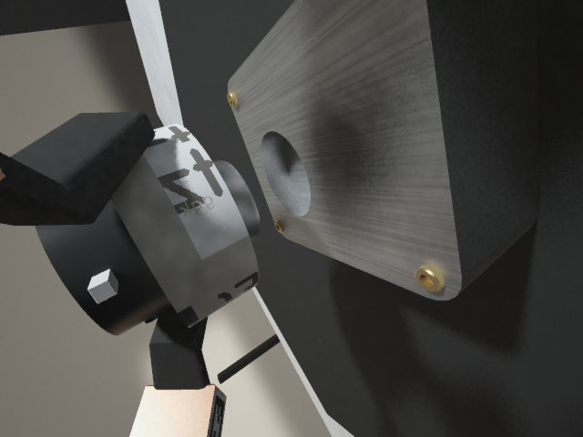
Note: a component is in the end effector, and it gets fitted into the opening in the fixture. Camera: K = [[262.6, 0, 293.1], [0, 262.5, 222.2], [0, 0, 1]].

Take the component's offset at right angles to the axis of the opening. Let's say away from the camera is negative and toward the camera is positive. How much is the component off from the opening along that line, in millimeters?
-4 mm
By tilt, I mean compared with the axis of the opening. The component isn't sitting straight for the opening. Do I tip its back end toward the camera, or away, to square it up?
Away
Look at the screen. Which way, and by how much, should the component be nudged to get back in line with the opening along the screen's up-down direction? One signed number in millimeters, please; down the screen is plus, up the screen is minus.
-1 mm
